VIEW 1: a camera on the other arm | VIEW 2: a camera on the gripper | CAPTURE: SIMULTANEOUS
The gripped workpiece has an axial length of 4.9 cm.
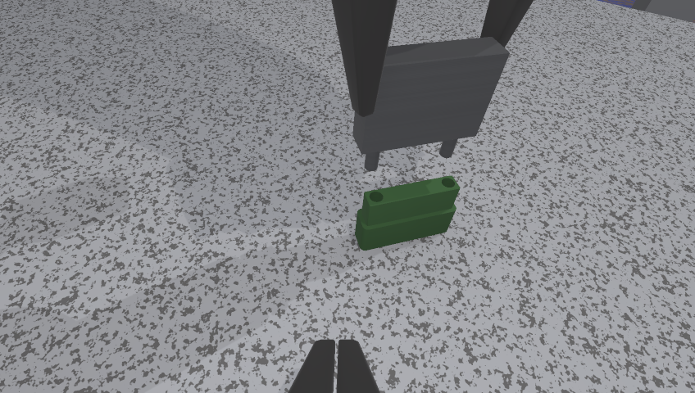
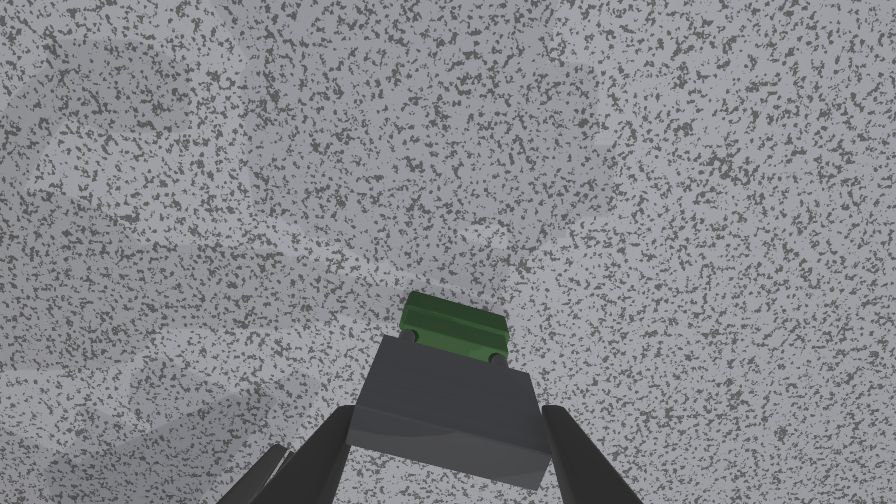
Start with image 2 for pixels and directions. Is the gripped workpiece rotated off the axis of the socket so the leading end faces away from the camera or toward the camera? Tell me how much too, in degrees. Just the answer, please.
0 deg
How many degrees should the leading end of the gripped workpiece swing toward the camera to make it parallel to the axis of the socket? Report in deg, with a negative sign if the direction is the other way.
0
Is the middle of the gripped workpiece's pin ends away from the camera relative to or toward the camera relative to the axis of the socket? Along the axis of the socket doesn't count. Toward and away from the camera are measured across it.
Toward
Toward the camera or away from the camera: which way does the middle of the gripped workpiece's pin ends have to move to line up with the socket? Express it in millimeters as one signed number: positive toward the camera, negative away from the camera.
-6.5
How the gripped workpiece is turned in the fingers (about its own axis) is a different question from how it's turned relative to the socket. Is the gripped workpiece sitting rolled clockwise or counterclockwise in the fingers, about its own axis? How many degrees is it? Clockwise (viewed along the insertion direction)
17 deg clockwise
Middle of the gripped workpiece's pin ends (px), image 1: (408, 160)
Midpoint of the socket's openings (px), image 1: (413, 189)
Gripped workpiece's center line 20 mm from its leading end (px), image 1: (418, 123)
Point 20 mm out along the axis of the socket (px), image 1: (422, 155)
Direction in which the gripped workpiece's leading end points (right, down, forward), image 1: [-0.06, 0.66, 0.75]
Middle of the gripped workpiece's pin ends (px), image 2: (453, 348)
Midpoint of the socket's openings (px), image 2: (453, 348)
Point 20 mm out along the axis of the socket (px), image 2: (452, 376)
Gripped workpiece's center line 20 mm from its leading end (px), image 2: (452, 379)
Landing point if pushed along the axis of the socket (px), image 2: (454, 332)
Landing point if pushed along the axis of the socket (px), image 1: (404, 180)
